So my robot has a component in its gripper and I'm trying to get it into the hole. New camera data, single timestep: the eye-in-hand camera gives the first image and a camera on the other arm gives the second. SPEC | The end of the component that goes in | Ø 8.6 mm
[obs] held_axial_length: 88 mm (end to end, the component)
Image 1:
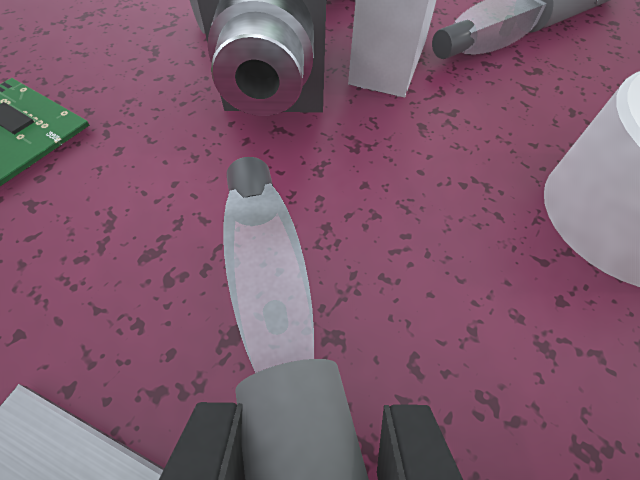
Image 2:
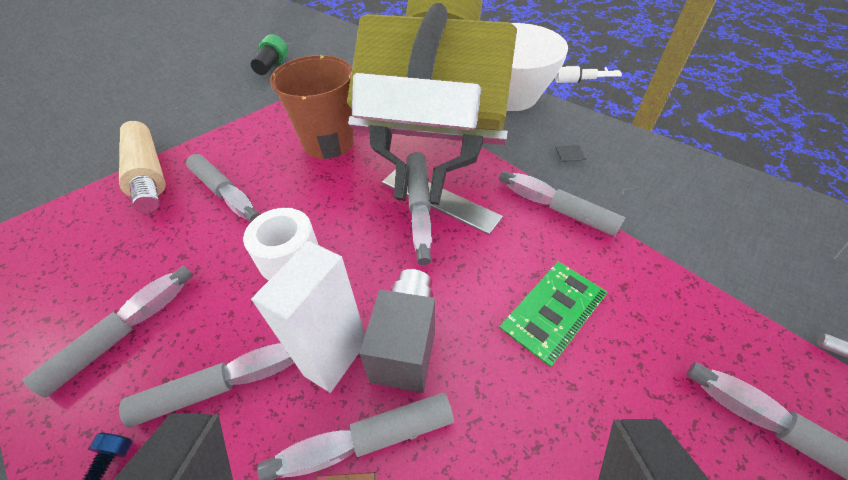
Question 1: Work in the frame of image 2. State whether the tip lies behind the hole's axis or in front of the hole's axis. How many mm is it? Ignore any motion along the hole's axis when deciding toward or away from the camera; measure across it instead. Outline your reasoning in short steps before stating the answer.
Image 2: tip at (424, 261), hole at (415, 279)
Image 1: tip at (247, 172), hole at (257, 80)
Let g be the gap along the axis, d the offset away from image 2's camera, and s the offset to the right in image 2
s ≈ 2.5 mm
In image 2 it looks 11.1 mm out along the axis: 0.84 g - 0.54 d = 11.1
In image 1 it looks 17.2 mm out along the axis: 0.58 g + 0.74 d + 0.34 s = 17.2
Solving: g = 18.2 mm, d = 7.8 mm
Final answer: behind, 7.8 mm

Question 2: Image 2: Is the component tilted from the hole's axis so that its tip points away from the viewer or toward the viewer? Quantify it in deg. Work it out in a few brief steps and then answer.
Tip at (424, 261)
50 mm back along its center line: (419, 198)
If it were straight, that would be at (438, 202)
The difference has a component of 1.1 px toward the viewer
At about 1.04 px/mm, that's 1.1 / 1.04 = 1.1 mm
Its tail end leans asin(1.1 / 50) = 1° that way, so its tip points away from the viewer
Final answer: away, 1°

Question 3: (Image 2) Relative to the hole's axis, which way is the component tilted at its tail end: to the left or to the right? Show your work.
Tip at (424, 261)
50 mm back along its center line: (419, 198)
If it were straight, that would be at (438, 202)
The difference has a component of 19.2 px to the left
At about 1.5 px/mm, that's 19.2 / 1.5 = 12.8 mm
Its tail end leans asin(12.8 / 50) = 15° that way, so its tip points to the right
Final answer: left
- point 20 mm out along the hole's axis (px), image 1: (246, 148)
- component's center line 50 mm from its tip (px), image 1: (301, 447)
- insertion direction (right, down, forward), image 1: [0.01, -0.85, 0.53]
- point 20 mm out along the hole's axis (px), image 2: (422, 250)
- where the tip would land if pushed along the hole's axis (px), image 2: (418, 287)
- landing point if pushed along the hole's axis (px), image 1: (256, 112)

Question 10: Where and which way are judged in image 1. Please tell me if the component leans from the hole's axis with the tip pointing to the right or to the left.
left

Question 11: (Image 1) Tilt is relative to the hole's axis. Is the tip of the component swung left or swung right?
It's swung left.
